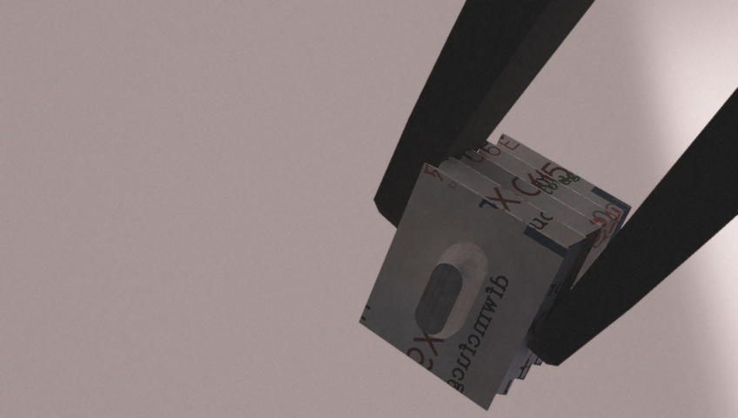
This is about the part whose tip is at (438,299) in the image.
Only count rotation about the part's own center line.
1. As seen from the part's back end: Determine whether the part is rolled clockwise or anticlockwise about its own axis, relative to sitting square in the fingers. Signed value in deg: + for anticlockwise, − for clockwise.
-11

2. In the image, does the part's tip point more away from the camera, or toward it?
toward

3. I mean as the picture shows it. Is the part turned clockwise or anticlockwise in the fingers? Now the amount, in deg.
anticlockwise, 11°

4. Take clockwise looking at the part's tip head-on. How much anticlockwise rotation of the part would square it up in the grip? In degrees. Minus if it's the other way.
-11
